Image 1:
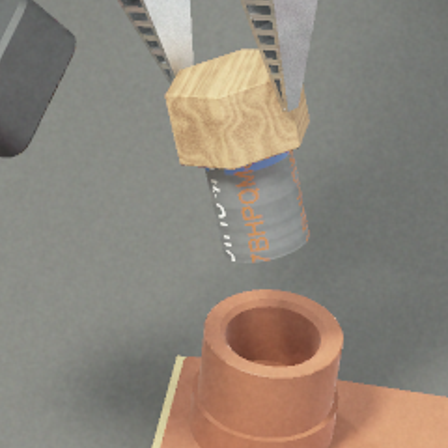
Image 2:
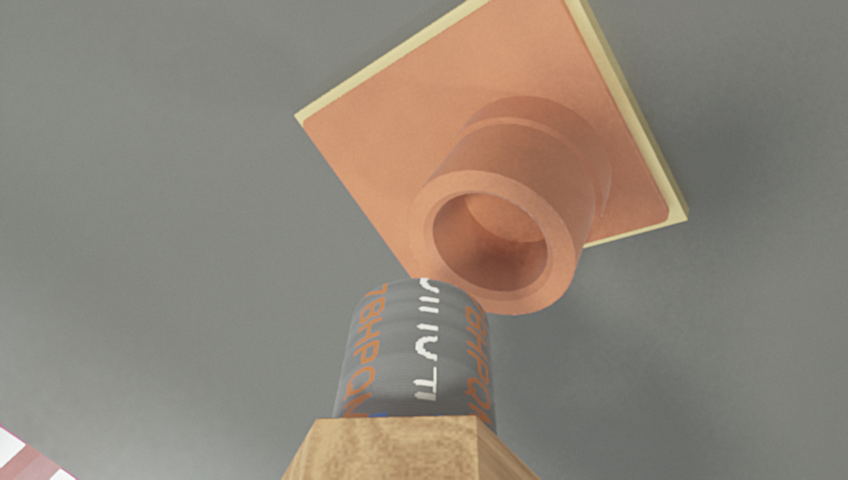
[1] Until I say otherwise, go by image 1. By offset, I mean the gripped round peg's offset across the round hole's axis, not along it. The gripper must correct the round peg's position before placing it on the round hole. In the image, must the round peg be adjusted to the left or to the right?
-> To the right
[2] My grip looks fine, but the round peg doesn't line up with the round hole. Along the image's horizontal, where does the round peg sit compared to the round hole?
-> To the left of it.
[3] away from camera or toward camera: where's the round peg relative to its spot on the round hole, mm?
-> toward camera, 8.5 mm
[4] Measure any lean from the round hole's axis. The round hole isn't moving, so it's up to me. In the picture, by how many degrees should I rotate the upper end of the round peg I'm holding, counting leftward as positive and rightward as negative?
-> -17.7°
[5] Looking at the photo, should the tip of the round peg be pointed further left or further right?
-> It should be pointed further left.
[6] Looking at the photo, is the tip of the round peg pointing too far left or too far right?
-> It's pointing too far right.
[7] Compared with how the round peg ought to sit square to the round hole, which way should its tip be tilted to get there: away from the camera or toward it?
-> Away from the camera
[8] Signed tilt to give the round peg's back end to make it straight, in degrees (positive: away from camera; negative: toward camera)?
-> -12.6°
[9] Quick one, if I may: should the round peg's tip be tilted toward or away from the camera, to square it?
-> Away
